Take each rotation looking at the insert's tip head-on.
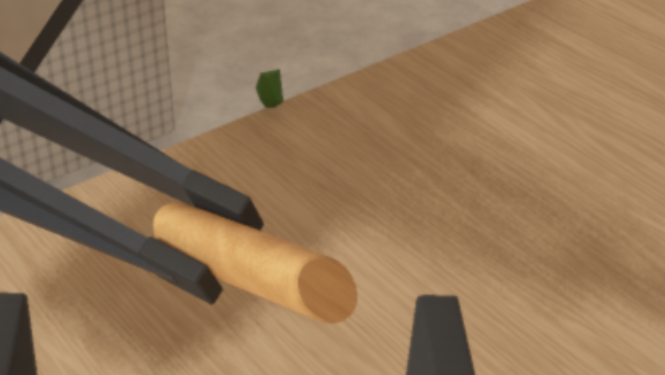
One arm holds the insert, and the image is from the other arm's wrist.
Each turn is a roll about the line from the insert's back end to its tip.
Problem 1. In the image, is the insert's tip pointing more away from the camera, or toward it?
Toward
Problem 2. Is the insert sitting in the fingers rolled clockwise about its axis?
No
